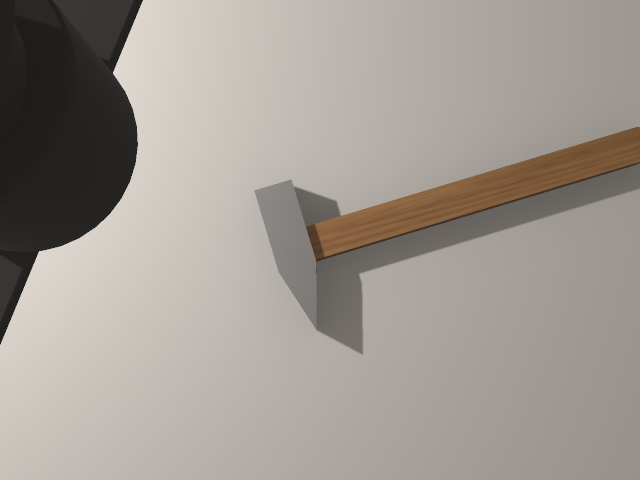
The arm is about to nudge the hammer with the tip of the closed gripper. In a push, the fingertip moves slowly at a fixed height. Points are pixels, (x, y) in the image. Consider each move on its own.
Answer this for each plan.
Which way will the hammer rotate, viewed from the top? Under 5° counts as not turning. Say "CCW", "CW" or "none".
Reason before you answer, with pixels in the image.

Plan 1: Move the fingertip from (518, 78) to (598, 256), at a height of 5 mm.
Center of mass: (316, 237)
Looking along the push, its line passes 147 mm left of the center of mass.
Pushing on the left turns it clockwise.
Answer: CW

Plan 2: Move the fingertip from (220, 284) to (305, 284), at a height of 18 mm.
Center of mass: (316, 237)
Looking along the push, its line passes 27 mm right of the center of mass.
Pushing on the right turns it counterclockwise.
Answer: CCW

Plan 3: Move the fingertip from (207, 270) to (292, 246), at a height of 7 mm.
Center of mass: (316, 237)
The line of the push goes through the center of mass.
That leaves almost no lever to turn it.
Answer: none
